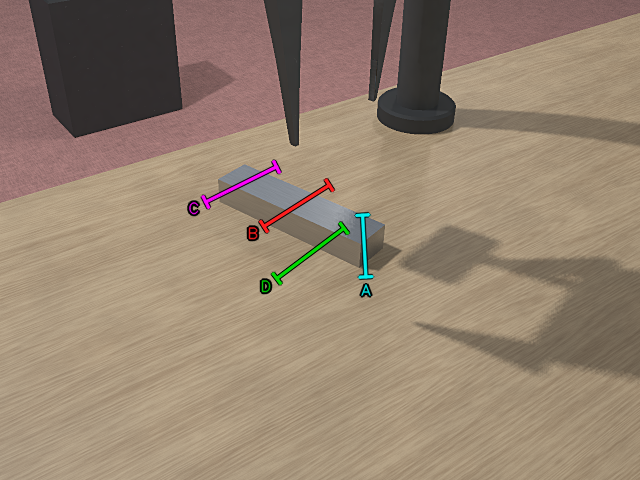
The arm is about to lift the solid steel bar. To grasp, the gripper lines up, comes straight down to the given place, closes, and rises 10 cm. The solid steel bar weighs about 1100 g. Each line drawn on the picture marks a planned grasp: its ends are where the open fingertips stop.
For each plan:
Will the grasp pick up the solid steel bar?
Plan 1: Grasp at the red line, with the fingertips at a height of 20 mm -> Yes.
